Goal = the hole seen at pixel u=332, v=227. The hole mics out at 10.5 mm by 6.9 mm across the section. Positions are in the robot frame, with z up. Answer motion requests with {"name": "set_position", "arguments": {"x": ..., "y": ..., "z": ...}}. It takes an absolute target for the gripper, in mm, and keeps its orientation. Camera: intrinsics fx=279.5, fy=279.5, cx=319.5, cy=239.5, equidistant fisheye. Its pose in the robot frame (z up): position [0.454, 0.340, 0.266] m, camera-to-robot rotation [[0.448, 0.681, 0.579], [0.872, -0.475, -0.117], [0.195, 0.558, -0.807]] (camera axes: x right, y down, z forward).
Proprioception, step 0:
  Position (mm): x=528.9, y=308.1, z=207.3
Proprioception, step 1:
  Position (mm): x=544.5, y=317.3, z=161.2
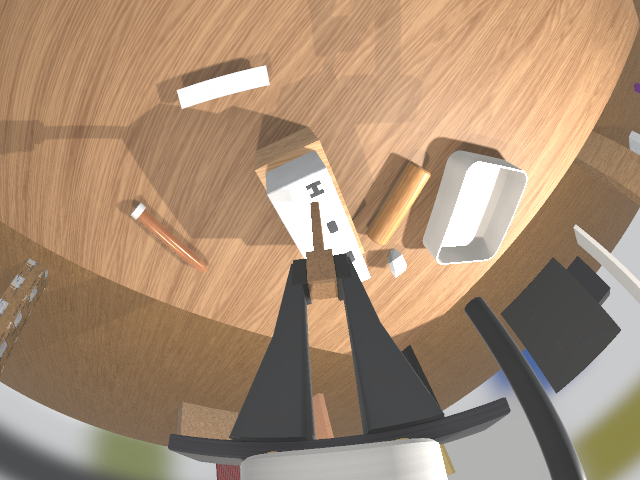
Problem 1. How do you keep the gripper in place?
{"name": "set_position", "arguments": {"x": 544.5, "y": 317.3, "z": 161.2}}
